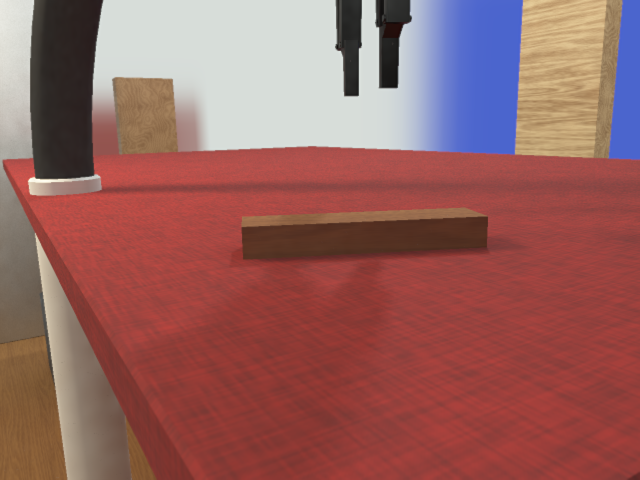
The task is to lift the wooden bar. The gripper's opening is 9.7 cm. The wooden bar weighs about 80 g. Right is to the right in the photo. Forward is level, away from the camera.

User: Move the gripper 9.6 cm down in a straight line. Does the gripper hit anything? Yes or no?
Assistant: No
